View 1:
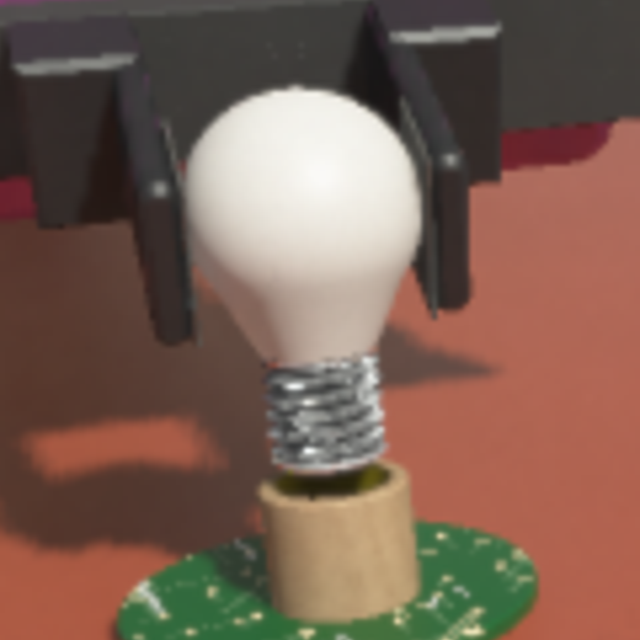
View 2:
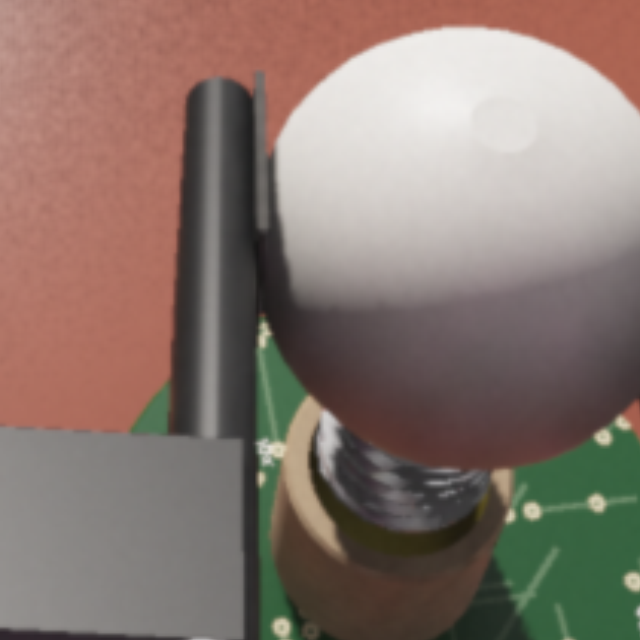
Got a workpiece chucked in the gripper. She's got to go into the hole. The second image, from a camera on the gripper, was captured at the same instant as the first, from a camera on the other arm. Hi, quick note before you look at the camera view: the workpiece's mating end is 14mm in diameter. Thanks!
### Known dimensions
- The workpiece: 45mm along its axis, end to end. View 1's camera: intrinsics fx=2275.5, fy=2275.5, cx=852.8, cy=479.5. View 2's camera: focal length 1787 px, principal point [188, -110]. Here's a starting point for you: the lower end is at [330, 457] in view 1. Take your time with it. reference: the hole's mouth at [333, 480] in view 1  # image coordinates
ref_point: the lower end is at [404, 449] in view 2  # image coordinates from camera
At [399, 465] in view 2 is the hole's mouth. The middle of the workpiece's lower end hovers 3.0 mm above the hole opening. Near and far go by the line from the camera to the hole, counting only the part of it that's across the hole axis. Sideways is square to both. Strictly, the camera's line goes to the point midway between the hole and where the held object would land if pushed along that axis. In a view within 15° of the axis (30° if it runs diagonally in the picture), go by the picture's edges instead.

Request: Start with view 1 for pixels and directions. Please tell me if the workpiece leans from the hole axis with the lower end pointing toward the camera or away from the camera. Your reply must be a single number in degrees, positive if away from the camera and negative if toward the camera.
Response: 0
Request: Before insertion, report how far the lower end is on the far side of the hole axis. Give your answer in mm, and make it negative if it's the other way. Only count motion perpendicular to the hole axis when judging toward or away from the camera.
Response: 0.0
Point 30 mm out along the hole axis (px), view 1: [305, 240]
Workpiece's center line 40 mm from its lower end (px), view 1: [293, 131]
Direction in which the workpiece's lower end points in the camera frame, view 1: [0.03, 0.95, 0.33]
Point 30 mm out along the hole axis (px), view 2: [457, 274]
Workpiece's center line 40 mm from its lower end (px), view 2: [490, 166]
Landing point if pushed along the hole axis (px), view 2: [399, 465]
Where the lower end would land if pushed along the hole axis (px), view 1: [333, 480]
